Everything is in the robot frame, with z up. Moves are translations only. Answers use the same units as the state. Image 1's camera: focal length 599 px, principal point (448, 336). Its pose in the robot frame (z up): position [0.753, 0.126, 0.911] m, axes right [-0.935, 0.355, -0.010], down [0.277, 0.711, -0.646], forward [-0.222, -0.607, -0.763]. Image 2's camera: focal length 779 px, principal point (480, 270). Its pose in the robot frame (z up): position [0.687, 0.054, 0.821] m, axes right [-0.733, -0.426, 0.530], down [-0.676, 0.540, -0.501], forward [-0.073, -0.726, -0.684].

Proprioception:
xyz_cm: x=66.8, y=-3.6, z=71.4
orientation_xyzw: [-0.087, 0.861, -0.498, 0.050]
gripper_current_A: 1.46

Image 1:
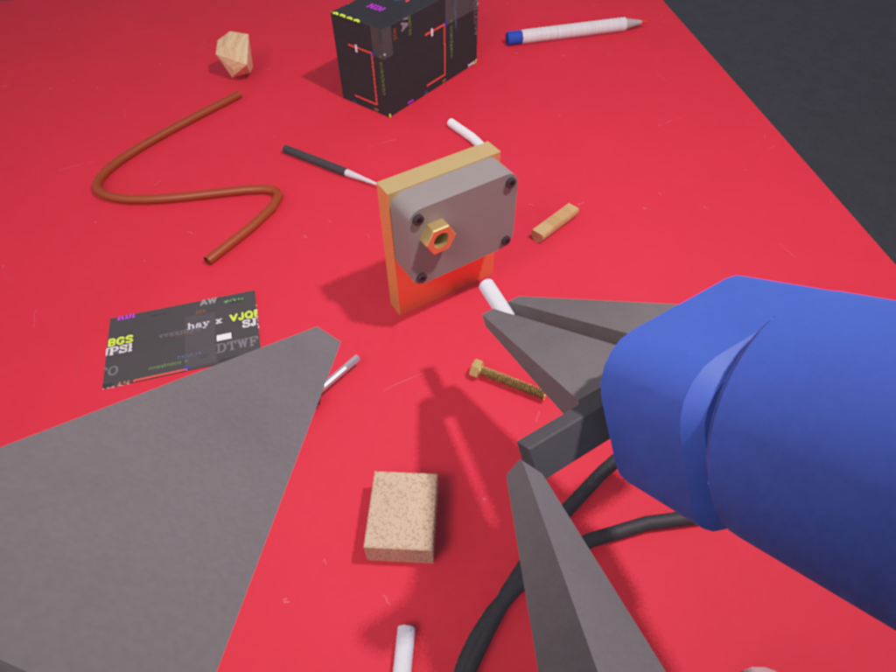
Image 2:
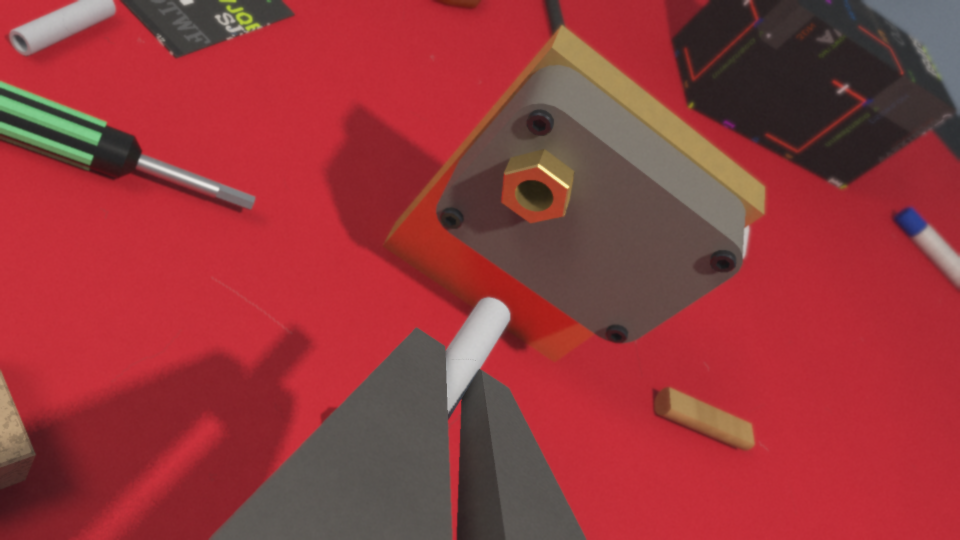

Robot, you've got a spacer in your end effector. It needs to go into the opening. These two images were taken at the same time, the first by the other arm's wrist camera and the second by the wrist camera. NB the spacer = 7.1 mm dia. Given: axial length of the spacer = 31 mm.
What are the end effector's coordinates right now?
x=66.8, y=-3.6, z=71.4
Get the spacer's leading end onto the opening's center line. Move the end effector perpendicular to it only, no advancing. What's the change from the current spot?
x=0.0, y=0.0, z=-0.1
